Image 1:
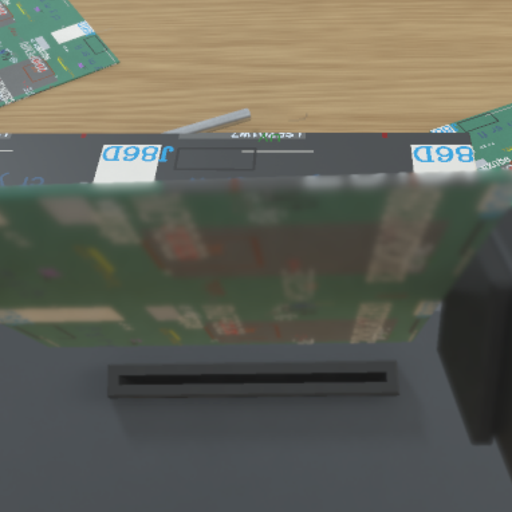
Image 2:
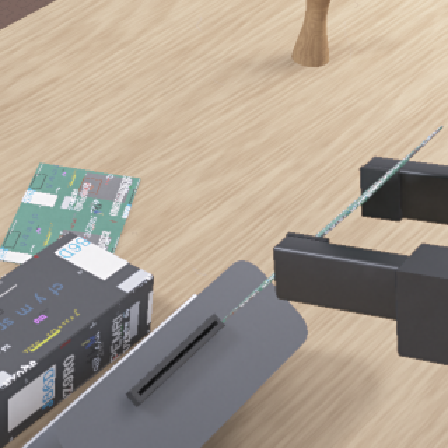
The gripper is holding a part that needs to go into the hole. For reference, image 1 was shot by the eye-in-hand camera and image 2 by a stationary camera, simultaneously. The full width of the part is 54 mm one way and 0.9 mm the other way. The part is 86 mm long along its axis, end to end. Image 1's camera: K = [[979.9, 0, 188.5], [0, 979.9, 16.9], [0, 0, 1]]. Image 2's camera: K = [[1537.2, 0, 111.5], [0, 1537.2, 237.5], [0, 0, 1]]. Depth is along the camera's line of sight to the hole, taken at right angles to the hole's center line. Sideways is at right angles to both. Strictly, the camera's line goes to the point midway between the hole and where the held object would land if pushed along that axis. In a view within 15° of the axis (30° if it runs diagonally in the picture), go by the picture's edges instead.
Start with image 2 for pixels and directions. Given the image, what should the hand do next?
It's lined up and straight, so guide it straight in.

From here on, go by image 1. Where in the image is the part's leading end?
(227,341)

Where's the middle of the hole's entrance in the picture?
(250,378)

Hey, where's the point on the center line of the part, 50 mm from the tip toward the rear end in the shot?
(188,281)

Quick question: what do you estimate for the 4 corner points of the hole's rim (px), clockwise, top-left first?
(120,375), (384,372), (384,382), (120,385)

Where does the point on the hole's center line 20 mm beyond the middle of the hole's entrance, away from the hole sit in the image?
(244,369)

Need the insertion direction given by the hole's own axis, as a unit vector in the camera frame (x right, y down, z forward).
[0.11, 0.42, 0.90]

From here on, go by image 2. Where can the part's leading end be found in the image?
(262,284)

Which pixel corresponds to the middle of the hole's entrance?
(179,356)

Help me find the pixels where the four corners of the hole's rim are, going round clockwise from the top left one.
(137,391), (214,320), (218,323), (141,395)

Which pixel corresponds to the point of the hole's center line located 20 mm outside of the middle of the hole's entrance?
(205,334)

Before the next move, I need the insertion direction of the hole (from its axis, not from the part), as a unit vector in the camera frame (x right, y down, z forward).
[-0.47, 0.48, 0.74]

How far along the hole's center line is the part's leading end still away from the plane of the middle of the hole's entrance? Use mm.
60.9 mm

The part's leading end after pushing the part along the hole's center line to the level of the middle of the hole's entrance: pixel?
(178,355)

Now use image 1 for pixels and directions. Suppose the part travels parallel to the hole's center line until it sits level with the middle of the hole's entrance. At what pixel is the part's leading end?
(250,376)
